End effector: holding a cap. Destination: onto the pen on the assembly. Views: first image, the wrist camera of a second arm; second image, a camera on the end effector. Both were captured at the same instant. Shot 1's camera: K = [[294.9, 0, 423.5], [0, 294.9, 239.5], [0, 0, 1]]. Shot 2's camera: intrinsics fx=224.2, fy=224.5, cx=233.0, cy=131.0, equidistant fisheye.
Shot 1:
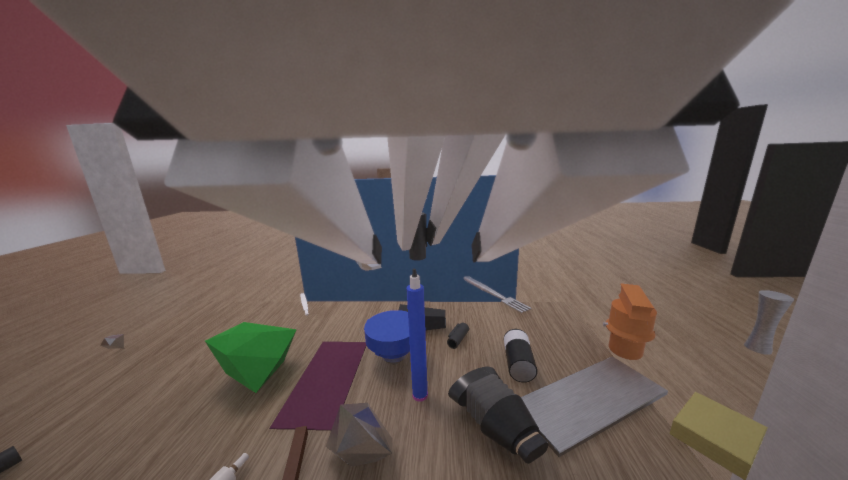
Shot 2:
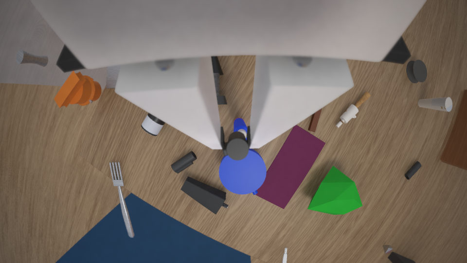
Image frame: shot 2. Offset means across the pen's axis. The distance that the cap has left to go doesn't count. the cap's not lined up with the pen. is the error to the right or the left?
to the left

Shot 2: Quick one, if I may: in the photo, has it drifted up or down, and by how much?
Down, 1.2 mm

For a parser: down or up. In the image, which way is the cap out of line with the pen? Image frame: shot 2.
down

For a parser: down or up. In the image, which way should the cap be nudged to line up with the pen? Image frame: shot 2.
up
